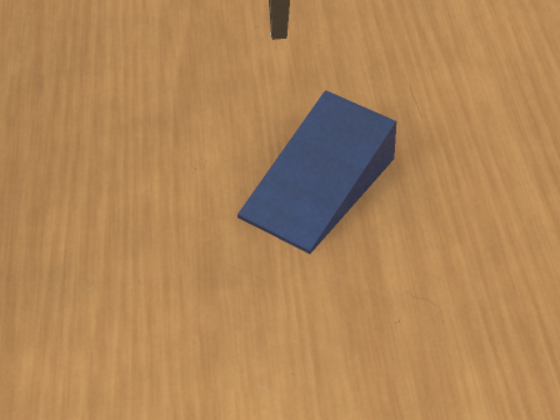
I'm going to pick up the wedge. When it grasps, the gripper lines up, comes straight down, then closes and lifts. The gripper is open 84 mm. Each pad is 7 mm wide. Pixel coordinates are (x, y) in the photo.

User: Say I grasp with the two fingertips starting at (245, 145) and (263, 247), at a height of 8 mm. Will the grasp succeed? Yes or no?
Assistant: No
